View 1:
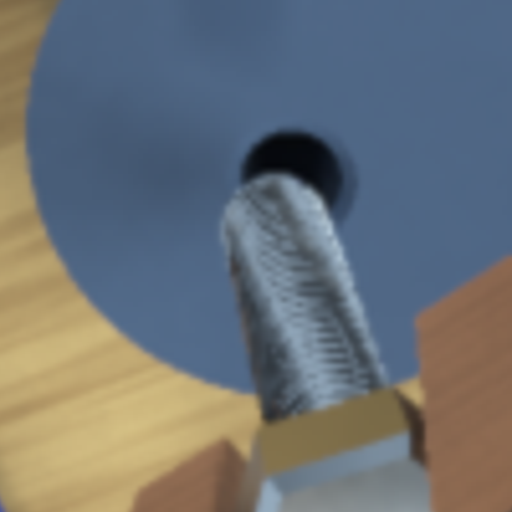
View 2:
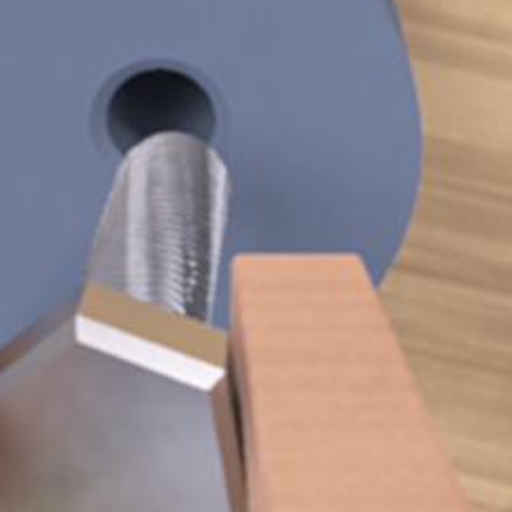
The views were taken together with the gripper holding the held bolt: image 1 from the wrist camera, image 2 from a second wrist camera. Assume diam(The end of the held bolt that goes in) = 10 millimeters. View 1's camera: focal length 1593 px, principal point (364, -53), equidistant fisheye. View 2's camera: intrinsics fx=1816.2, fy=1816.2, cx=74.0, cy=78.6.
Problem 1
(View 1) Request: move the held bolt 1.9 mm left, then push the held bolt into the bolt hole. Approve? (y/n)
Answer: No. That move goes the wrong way. Tilt the held bolt's back end 5.6° left and 4.8° toward the camera, pivoting on its leading end. Shift the held bolt 1.9 mm right. Then push it straight in.
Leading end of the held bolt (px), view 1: (273, 222)
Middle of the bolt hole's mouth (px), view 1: (291, 183)
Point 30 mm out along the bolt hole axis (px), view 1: (296, 280)
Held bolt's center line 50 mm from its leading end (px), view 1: (355, 498)
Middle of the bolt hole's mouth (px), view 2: (159, 125)
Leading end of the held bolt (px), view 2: (173, 184)
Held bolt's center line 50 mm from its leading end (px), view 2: (116, 412)
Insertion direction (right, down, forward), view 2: [0.09, -0.35, 0.93]
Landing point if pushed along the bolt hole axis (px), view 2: (178, 133)
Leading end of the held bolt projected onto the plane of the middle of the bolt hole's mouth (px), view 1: (273, 187)
